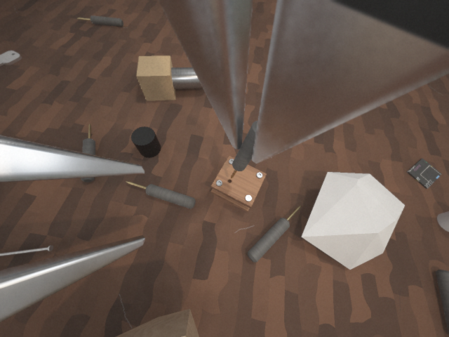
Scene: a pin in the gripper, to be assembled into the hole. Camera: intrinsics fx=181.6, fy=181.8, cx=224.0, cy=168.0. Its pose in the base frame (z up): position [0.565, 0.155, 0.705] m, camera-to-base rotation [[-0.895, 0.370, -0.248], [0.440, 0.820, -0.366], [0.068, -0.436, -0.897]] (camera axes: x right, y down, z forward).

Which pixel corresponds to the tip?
[231, 178]

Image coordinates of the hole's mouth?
[229, 180]

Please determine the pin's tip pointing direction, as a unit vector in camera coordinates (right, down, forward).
[-0.21, 0.46, 0.86]

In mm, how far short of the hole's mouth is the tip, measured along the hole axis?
6.9 mm

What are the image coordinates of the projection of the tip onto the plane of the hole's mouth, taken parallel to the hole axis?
[230, 181]

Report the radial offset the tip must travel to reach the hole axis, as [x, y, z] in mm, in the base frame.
[0.3, -0.7, 0.0]

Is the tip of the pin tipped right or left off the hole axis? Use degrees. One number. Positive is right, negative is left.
-8

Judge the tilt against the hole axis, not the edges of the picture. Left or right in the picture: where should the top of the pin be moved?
Left

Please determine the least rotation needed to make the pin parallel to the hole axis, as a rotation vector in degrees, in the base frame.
[2, 9, 0]

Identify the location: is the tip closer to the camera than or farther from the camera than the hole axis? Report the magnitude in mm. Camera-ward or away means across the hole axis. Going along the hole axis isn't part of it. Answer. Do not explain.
Closer, 0.3 mm

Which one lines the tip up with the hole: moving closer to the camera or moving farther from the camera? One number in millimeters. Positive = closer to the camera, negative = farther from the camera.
-0.3

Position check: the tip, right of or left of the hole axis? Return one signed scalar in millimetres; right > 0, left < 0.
0.6

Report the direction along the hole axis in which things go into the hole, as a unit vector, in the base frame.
[0.00, 0.00, -1.00]

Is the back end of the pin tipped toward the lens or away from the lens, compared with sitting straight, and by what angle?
Away from the lens, 4°

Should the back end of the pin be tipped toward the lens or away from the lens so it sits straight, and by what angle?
Toward the lens, 4°
